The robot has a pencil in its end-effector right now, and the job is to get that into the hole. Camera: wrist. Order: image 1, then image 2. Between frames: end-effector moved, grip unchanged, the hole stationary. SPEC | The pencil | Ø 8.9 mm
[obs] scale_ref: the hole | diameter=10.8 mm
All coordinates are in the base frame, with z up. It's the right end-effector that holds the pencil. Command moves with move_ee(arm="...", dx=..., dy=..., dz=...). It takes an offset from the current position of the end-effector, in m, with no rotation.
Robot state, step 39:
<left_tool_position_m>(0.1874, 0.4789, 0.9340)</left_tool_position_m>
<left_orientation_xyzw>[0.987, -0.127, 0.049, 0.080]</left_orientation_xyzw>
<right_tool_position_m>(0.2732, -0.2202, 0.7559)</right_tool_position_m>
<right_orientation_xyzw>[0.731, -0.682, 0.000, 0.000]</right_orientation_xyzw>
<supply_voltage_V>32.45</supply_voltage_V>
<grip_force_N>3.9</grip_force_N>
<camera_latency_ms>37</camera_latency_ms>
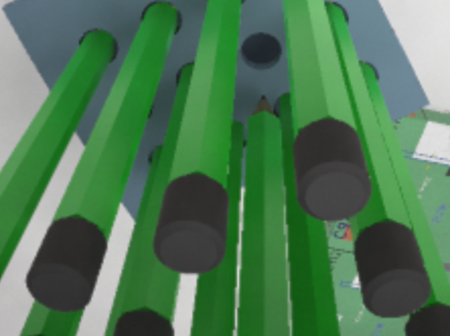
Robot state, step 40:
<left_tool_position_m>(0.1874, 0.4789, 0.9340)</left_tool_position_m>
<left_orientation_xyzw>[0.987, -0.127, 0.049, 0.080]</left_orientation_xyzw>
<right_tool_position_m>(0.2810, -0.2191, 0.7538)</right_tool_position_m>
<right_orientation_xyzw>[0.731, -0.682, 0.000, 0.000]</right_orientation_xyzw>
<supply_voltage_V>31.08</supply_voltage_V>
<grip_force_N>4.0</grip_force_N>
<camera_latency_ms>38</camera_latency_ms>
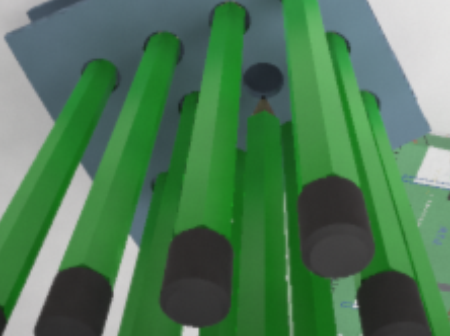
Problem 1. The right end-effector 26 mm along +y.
move_ee(arm="right", dx=0.0000, dy=0.0260, dz=0.0000)
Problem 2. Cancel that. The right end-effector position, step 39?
(0.2732, -0.2202, 0.7559)
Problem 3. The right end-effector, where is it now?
(0.2810, -0.2191, 0.7538)
